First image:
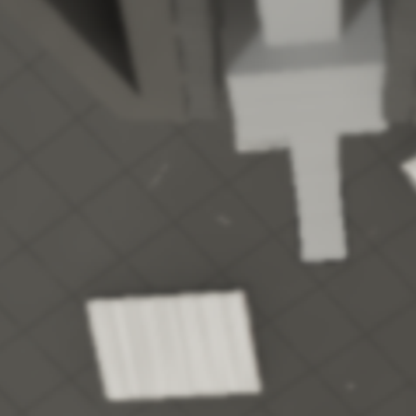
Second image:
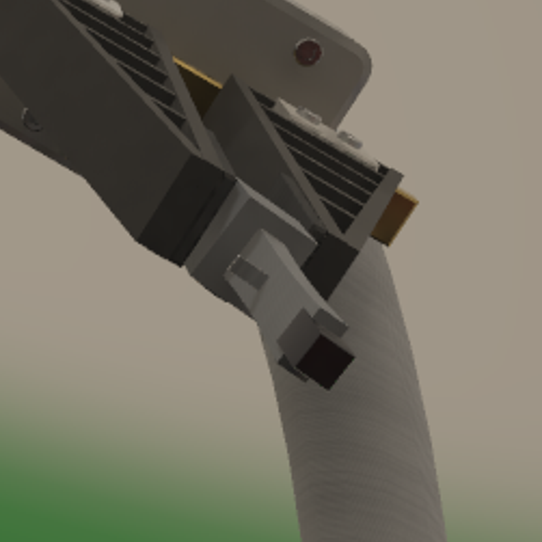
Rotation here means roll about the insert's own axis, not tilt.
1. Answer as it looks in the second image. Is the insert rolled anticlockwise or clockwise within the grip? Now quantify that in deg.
Clockwise, 5 deg
